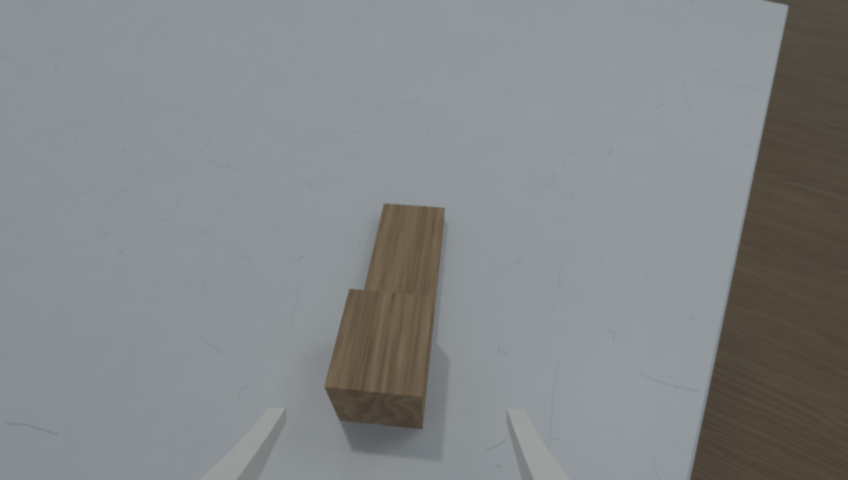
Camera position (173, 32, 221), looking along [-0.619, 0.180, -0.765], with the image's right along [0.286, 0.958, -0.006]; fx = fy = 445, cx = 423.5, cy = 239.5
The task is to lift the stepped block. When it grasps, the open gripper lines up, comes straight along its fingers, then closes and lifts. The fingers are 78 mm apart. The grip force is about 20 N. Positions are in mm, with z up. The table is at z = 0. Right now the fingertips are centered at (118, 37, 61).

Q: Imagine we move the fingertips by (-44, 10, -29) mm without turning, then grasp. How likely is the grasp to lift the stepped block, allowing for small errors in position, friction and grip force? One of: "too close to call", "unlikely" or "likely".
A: likely

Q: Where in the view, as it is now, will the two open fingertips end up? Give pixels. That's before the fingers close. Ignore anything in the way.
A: (314, 338) and (480, 339)

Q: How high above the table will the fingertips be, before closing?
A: 31 mm
